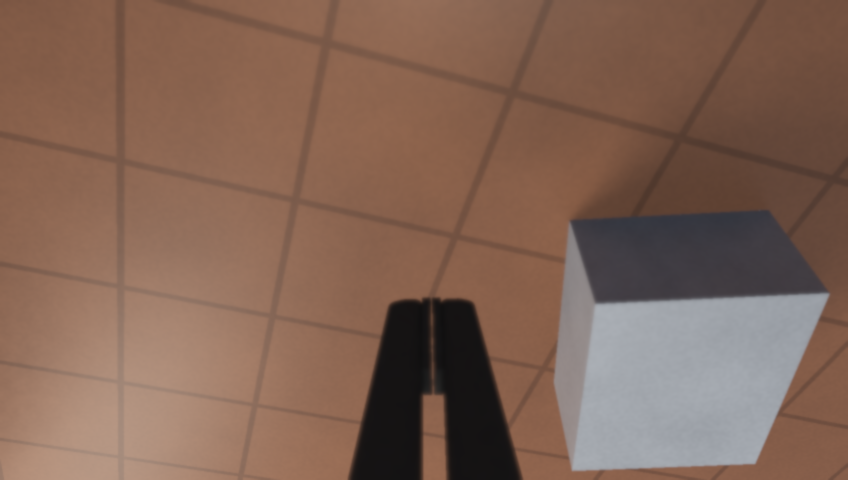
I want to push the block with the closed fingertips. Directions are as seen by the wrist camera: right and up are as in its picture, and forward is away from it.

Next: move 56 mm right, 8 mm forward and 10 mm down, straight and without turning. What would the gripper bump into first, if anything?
The block

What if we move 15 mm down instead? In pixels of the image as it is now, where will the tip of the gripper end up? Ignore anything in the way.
(430, 401)

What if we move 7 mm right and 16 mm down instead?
(473, 411)

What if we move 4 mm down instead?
(431, 335)
